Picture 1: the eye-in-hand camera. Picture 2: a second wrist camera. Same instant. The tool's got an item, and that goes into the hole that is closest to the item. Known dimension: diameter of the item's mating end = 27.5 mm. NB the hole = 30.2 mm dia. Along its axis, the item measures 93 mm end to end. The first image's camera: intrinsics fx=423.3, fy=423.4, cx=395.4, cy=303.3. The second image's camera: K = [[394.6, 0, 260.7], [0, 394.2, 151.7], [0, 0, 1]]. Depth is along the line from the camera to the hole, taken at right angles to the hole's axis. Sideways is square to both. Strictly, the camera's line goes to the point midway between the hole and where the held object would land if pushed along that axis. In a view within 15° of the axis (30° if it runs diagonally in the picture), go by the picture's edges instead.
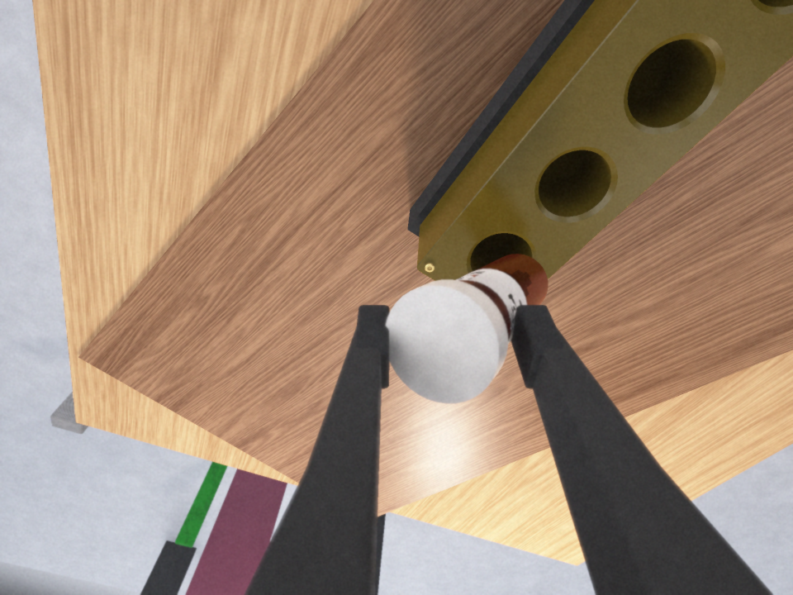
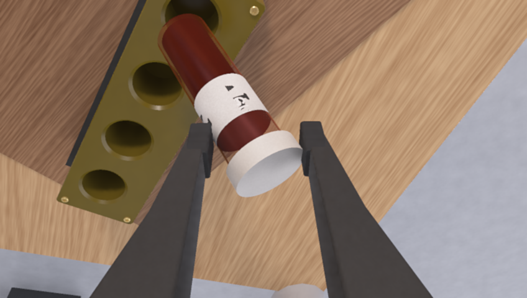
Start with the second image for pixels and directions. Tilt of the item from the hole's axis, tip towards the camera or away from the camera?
towards

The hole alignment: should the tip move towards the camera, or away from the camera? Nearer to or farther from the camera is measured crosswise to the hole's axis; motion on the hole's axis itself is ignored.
towards

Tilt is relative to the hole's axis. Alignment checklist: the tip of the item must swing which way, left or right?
right

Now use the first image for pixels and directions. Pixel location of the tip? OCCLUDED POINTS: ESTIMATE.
(516,283)

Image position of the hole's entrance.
(501,262)

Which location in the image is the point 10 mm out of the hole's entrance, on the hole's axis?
(504,273)

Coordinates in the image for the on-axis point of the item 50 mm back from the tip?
(484,309)

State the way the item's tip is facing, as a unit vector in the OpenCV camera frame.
[0.47, -0.22, 0.85]

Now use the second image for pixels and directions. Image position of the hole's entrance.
(191,20)

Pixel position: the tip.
(182,35)

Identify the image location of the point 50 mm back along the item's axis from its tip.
(225,102)

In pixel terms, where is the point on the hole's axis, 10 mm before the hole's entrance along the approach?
(191,26)

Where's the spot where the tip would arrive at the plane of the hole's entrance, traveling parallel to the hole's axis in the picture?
(184,22)

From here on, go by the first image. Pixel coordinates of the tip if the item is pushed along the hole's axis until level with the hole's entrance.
(510,261)

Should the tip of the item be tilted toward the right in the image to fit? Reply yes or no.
no
